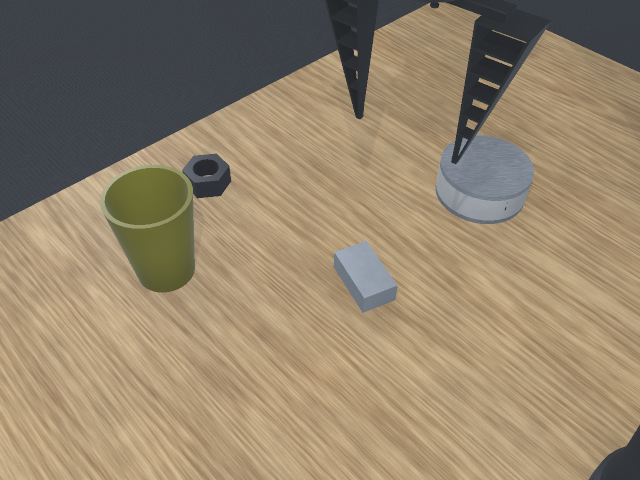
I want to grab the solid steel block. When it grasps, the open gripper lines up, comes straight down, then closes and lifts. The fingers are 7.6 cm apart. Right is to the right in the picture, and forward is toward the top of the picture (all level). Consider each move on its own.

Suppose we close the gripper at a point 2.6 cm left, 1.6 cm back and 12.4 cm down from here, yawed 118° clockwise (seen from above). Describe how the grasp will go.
It's held firmly, and lifts cleanly.

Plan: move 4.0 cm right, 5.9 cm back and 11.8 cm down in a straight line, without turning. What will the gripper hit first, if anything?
Nothing

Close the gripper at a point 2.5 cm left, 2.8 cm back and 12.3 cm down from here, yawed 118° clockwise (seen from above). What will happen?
It's held firmly, and lifts cleanly.

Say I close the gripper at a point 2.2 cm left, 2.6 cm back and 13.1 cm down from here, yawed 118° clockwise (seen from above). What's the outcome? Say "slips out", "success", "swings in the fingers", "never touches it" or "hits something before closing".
success

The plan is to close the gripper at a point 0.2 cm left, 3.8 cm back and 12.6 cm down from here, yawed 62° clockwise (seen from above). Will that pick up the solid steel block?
No.

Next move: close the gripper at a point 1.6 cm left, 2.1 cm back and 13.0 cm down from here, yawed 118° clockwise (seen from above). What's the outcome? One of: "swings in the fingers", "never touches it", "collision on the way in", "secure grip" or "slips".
secure grip

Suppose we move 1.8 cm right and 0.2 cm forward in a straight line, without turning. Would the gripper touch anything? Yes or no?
No

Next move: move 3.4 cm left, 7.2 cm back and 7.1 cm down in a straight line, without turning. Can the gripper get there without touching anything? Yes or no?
Yes

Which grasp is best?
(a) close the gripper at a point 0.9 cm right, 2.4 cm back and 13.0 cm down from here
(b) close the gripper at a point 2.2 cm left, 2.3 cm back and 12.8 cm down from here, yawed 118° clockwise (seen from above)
(b)

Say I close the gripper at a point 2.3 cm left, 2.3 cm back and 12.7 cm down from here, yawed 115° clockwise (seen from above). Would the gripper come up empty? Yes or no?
No
